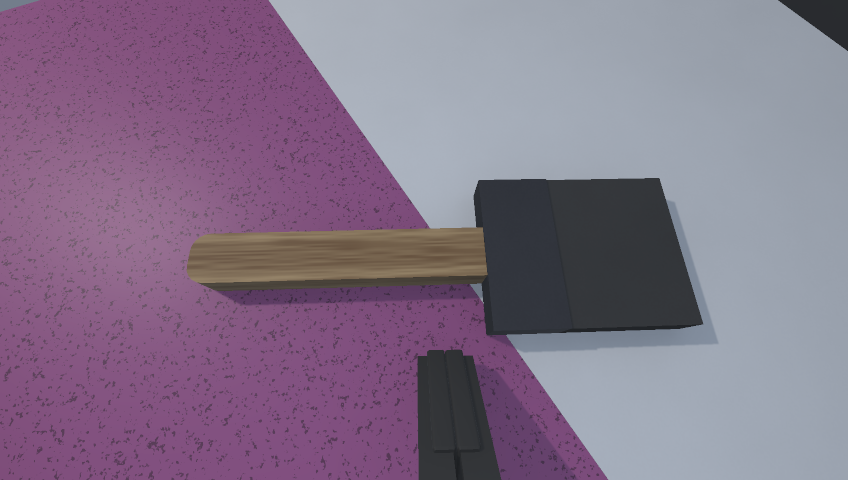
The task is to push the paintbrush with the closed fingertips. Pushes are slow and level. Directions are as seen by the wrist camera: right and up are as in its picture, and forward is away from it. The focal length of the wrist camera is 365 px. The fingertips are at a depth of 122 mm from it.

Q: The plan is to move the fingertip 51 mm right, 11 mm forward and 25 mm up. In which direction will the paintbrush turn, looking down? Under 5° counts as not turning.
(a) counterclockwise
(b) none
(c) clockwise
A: a

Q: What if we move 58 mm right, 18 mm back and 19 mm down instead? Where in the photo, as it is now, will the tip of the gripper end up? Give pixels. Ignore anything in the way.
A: [652, 453]

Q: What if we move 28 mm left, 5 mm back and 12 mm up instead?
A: [357, 334]

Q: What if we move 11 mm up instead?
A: [444, 330]
